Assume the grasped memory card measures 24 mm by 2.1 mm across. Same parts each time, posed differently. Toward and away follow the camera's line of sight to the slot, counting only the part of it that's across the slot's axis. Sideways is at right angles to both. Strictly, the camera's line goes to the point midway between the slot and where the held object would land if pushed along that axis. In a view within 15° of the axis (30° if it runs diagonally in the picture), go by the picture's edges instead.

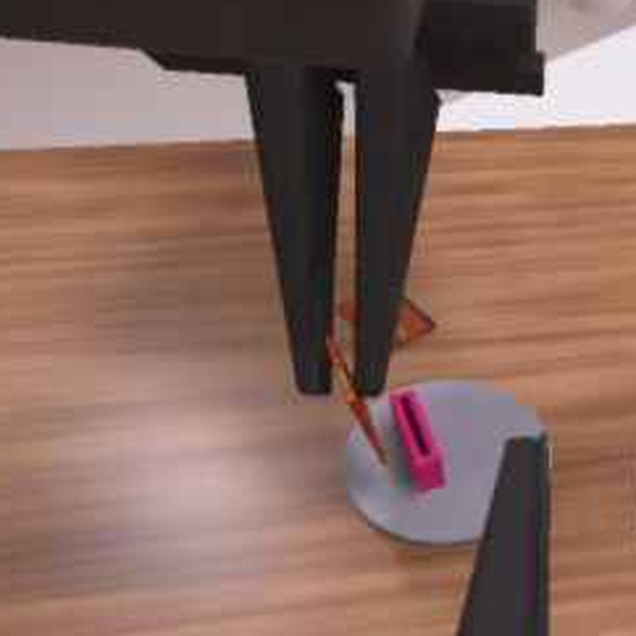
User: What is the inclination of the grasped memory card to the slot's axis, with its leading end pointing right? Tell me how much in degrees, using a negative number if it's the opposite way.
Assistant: 9.1
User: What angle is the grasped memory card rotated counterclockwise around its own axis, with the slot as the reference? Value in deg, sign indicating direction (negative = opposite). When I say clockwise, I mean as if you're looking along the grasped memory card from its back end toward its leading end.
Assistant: 1.6
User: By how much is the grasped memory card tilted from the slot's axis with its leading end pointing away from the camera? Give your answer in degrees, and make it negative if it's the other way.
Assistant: 5.5

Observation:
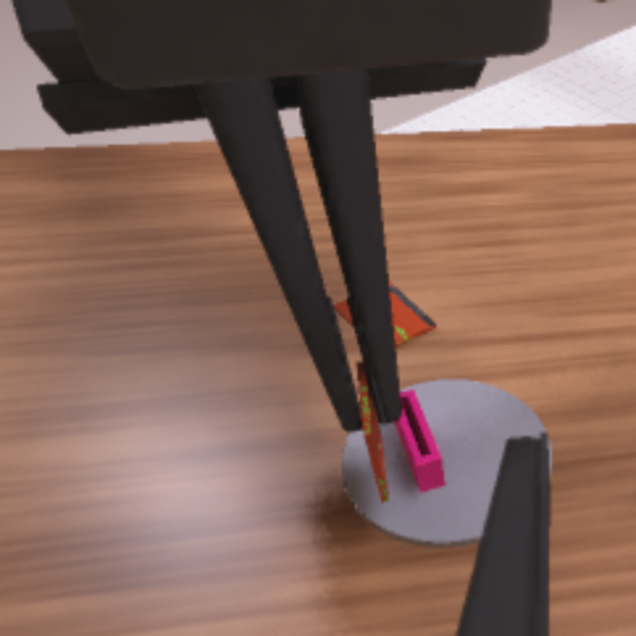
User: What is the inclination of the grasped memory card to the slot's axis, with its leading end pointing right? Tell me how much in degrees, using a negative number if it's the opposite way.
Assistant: 0.7
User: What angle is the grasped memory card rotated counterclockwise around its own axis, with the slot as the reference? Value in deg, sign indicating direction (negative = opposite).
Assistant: -9.6
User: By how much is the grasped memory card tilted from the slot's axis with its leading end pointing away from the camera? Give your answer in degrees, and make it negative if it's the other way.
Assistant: 3.7

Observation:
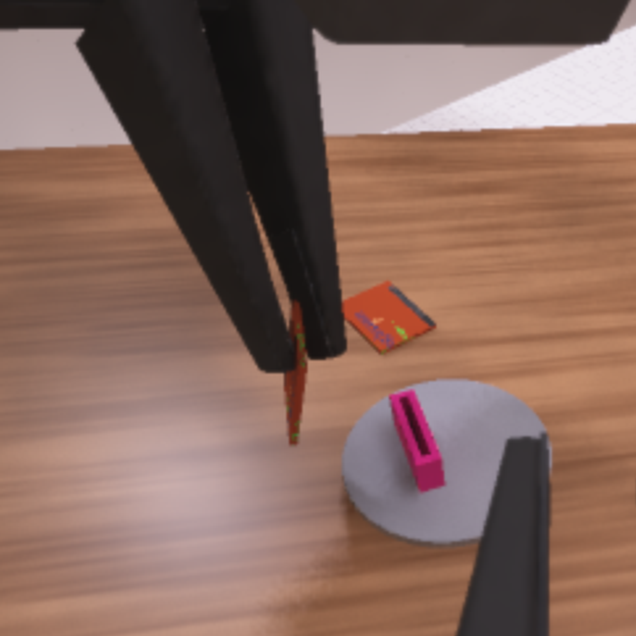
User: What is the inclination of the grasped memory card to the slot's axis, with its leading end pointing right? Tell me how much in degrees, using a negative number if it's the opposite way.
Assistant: -15.8
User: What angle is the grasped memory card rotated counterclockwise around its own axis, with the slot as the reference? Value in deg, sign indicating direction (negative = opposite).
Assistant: -6.8

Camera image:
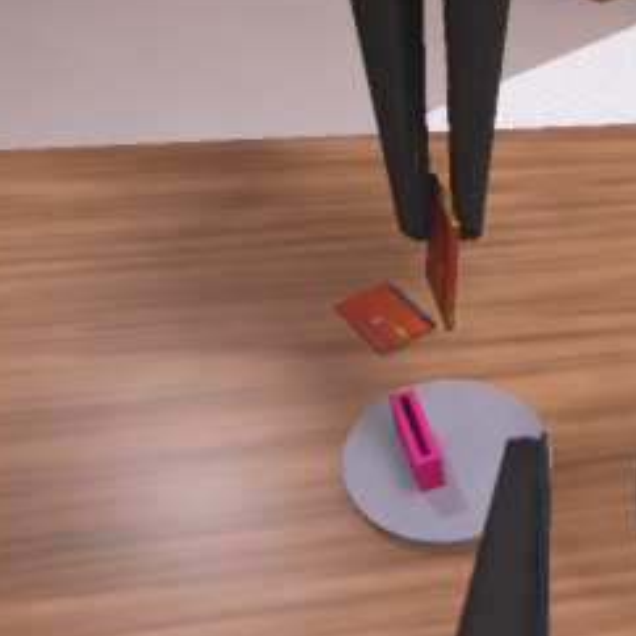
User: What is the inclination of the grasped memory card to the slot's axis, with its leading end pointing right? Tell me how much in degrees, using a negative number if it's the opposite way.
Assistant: -6.1
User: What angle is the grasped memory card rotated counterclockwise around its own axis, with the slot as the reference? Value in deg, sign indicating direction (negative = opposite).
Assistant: -3.8
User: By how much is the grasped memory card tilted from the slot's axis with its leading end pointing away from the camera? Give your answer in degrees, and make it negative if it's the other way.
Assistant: -1.5

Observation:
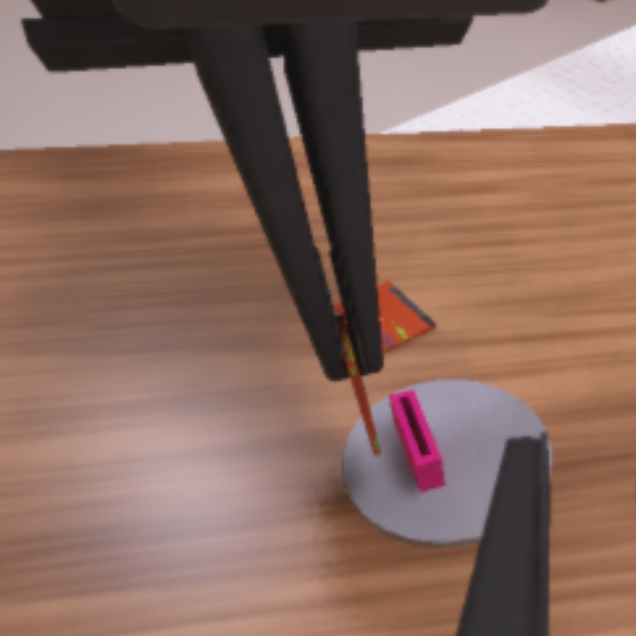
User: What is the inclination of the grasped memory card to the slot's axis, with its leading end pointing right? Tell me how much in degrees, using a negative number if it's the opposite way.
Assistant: 2.8
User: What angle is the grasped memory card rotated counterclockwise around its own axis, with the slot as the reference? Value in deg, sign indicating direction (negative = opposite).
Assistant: -4.1
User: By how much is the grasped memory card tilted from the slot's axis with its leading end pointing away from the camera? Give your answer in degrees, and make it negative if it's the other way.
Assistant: -1.6

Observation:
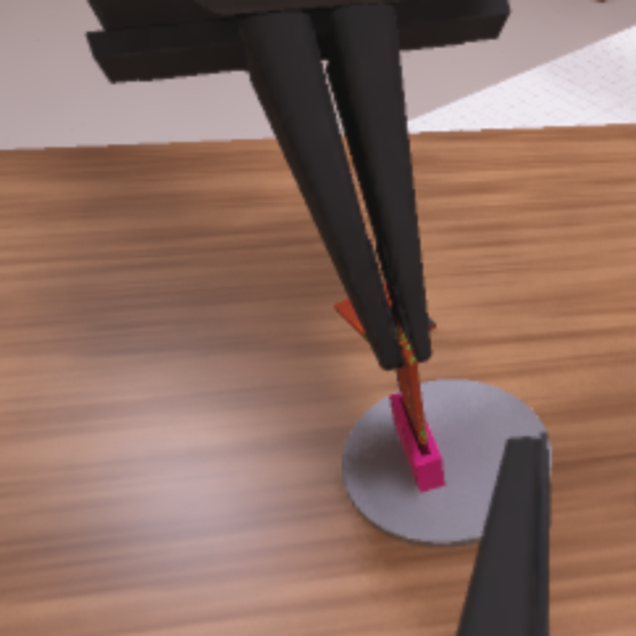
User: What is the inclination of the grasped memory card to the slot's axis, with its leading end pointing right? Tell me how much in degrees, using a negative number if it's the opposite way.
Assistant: 0.0
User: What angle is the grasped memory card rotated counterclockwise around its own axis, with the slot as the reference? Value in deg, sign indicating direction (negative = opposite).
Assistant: 0.0
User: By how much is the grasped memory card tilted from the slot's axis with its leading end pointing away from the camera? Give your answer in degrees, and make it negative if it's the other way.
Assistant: 0.0

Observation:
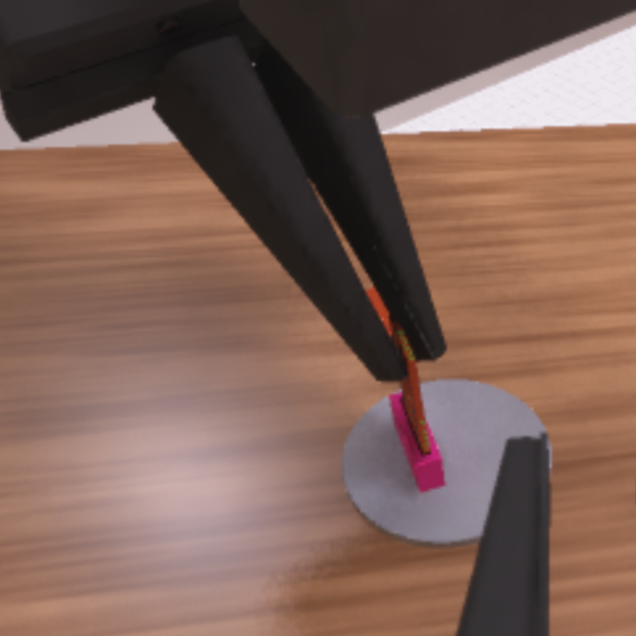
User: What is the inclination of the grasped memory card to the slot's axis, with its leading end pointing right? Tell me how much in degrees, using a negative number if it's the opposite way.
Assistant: 0.9
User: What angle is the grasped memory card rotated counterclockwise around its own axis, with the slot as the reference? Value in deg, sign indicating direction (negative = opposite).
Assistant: -1.4
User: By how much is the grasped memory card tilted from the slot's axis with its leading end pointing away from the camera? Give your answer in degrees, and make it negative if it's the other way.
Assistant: -9.5
